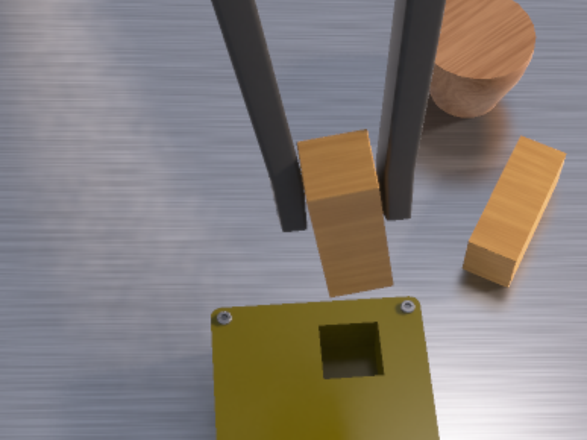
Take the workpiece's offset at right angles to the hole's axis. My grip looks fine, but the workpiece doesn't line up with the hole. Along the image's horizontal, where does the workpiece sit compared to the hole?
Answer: To the left of it.
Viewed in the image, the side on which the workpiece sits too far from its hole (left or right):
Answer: Left
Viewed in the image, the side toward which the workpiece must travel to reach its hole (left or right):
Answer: Right
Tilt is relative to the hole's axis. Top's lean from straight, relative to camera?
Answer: 4° toward the camera.
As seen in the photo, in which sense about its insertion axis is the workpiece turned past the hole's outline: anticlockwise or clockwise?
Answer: anticlockwise
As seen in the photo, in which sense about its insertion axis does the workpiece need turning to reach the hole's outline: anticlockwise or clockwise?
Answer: clockwise
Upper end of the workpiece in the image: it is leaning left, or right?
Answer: left
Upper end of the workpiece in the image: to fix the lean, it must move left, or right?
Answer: right
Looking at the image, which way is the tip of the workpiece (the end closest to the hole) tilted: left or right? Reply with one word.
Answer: right
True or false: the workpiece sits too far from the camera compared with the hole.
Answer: False
